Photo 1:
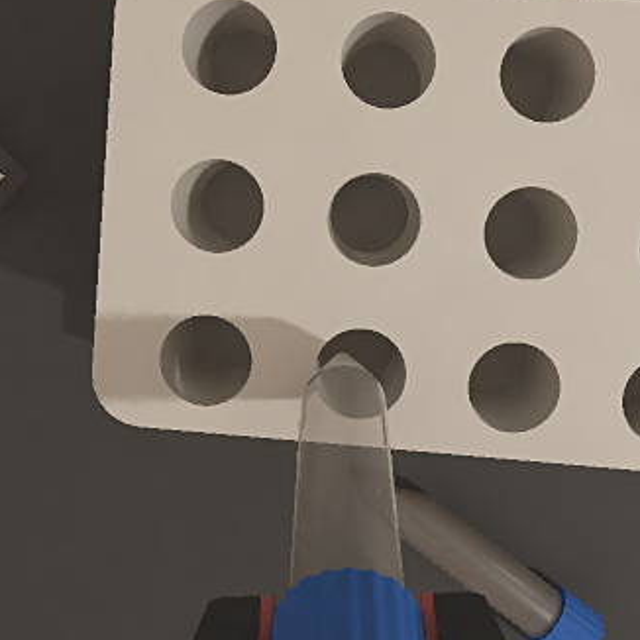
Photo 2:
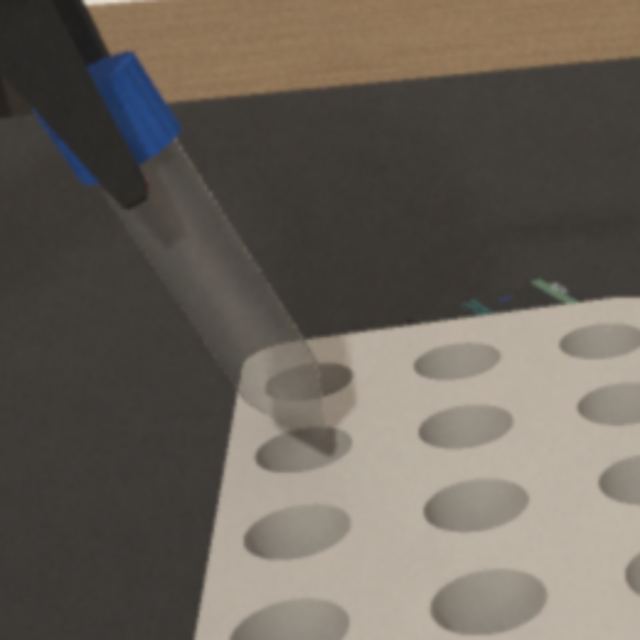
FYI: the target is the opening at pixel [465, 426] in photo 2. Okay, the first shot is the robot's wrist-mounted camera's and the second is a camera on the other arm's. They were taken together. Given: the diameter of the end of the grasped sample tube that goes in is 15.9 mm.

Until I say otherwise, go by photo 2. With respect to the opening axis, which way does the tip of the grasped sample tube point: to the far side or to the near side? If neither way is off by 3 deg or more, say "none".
none
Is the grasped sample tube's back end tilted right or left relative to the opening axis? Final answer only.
left
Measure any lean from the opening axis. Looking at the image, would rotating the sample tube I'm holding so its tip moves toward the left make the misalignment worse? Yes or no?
No
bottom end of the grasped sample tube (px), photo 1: (342,361)
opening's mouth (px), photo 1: (374,219)
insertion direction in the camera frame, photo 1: [0.01, -0.08, 1.00]
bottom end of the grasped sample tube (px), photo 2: (317,434)
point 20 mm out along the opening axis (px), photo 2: (452,334)
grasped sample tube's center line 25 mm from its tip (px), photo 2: (250,334)
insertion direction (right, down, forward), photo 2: [0.08, 0.89, 0.45]
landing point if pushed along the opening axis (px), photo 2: (317,438)
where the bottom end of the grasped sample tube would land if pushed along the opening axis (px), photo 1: (342,360)
